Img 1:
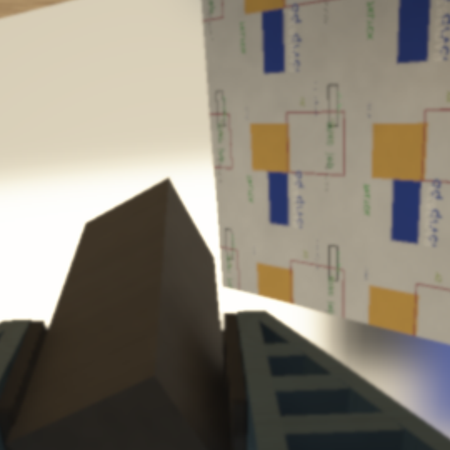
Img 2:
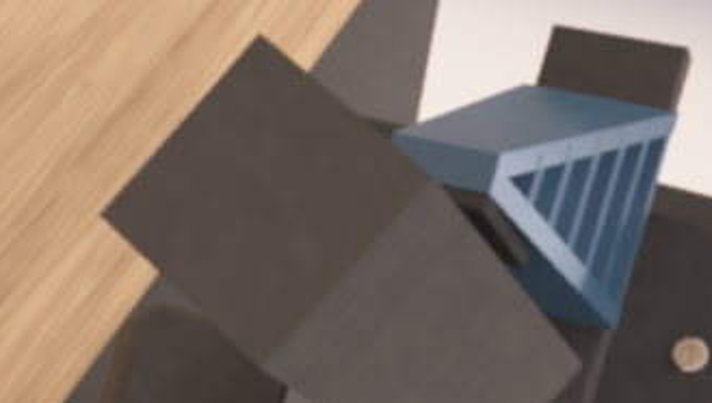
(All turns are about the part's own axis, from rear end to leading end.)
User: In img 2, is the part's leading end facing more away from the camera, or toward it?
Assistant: Toward
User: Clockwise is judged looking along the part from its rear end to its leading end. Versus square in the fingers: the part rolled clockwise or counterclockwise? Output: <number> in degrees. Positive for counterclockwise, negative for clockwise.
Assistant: 26.2
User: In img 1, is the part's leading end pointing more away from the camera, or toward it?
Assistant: Away
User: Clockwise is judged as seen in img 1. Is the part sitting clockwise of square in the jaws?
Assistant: No
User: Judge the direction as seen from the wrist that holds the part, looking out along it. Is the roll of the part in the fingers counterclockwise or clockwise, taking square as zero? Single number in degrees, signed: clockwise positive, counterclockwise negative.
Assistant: -26.2
